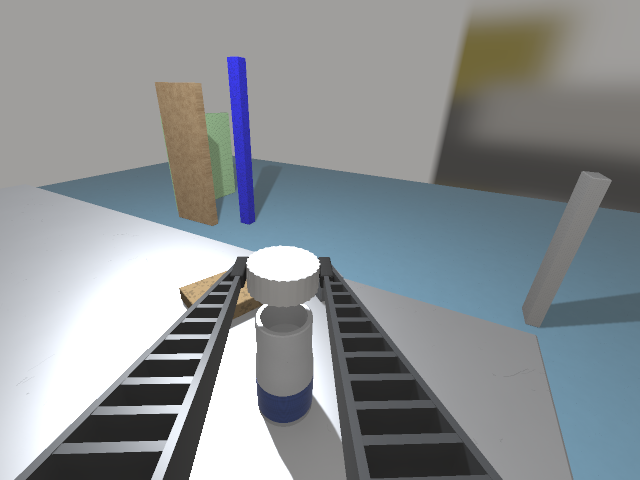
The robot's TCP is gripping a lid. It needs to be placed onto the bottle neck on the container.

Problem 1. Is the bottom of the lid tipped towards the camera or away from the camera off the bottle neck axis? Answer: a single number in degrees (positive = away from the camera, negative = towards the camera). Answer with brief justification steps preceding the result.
If it were straight, the lid would be seen about 55° from end-on
It's seen about 57° from end-on
Its rear end leans 57 - 55 = 2° away from the camera, so its bottom points towards the camera
Answer: -2

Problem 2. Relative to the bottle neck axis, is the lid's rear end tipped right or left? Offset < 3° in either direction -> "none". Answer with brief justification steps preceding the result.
Bottom at (283, 285)
10 mm back along its center line: (283, 269)
If it were straight, that would be at (282, 269)
The difference has a component of 0.7 px right
At about 1.87 px/mm, that's 0.7 / 1.87 = 0.4 mm
Its rear end leans asin(0.4 / 10) = 2° that way, so its bottom points left
Answer: none
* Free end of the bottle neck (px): (284, 315)
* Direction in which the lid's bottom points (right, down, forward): [-0.06, 0.91, 0.42]
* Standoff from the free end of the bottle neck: 20.0 mm
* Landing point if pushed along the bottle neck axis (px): (283, 313)
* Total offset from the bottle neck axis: 1.4 mm
